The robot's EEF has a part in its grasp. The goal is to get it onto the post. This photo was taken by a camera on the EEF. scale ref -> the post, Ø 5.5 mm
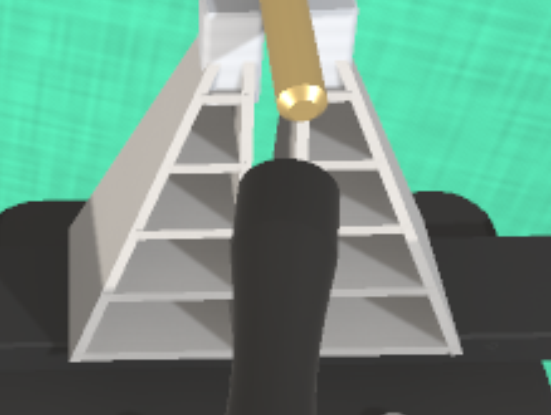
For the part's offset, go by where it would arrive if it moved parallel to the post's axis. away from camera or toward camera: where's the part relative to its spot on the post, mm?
away from camera, 0.9 mm

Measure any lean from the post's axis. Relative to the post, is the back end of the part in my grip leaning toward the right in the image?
No

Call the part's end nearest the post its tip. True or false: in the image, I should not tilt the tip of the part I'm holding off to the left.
False

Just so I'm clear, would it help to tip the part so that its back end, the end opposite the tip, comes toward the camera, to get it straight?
No

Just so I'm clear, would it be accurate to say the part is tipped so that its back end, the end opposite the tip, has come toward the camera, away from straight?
Yes

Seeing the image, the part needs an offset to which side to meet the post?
The right
